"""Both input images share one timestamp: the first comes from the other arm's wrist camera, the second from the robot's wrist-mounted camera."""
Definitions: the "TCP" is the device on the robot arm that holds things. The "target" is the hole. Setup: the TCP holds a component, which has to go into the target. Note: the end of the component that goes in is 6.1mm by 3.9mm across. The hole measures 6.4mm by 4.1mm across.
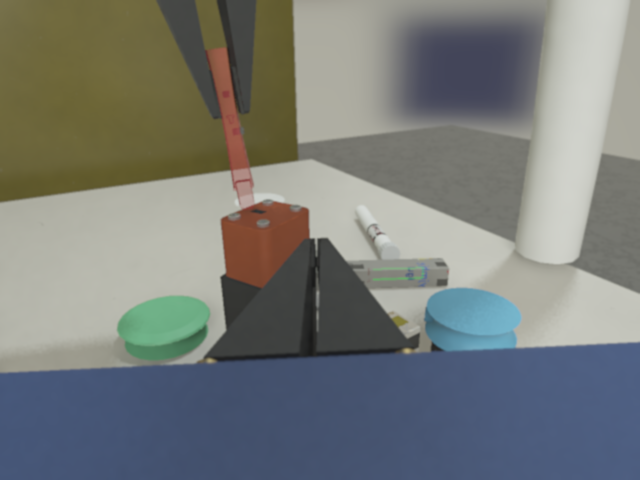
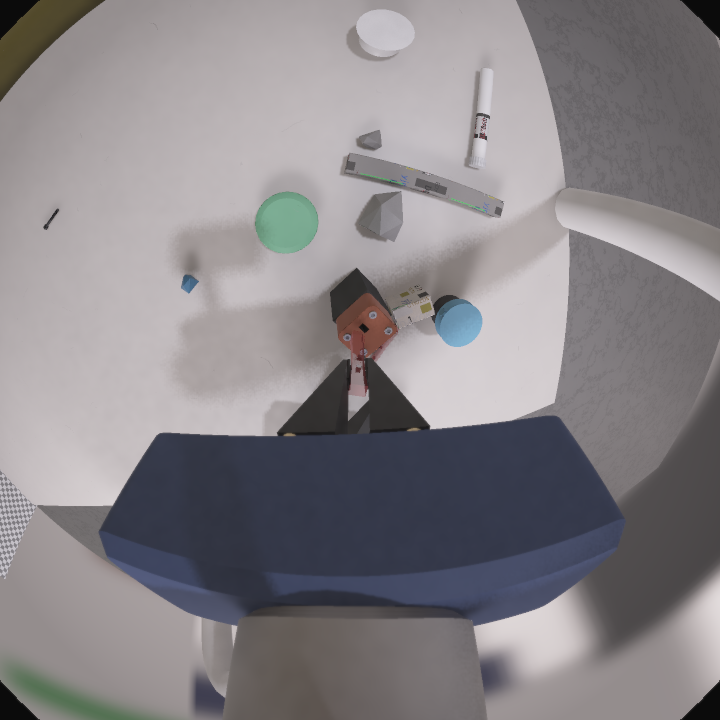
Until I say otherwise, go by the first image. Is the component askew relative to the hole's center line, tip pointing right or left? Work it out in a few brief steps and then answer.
Tip at (248, 208)
50 mm back along its center line: (223, 85)
If it were straight, that would be at (238, 84)
The difference has a component of 14.6 px left
At about 2.65 px/mm, that's 14.6 / 2.65 = 5.5 mm
Its back end leans asin(5.5 / 50) = 6° that way, so its tip points right
So: right
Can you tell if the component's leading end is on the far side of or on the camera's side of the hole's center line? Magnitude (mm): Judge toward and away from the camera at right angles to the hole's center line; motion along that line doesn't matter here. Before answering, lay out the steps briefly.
The first image: tip at (248, 208), hole at (258, 211)
The second image: tip at (357, 333), hole at (363, 328)
Let g be the gap along the axis, d the offset away from the first image's camera, and s the offset to the right in the first image
s ≈ -4.3 mm
In the first image it looks 1.6 mm out along the axis: 0.95 g + 0.33 d = 1.6
In the second image it looks 1.6 mm out along the axis: 0.43 g - 0.84 d + 0.33 s = 1.6
Solving: g = 2.5 mm, d = -2.3 mm
So: 2.3 mm to the camera's side
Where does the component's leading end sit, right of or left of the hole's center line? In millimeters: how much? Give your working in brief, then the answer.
Tip at (248, 208), hole at (258, 211)
Gap along the axis ≈ 2.5 mm
Pushed straight in, it lands at (248, 214)
Its miss has a component of 10.2 px left
Scale that way ≈ 2.35 px/mm
Offset = 10.2 / 2.35 = 4.3 mm
So: 4.3 mm left
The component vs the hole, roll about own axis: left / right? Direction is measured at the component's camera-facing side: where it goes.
right
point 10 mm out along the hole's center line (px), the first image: (257, 189)
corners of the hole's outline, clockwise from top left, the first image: (249, 211), (256, 209), (267, 211), (261, 214)
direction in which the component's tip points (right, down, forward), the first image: [0.13, 0.91, 0.38]
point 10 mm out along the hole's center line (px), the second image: (366, 335)
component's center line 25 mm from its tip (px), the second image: (357, 351)
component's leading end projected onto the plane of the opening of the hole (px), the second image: (356, 331)
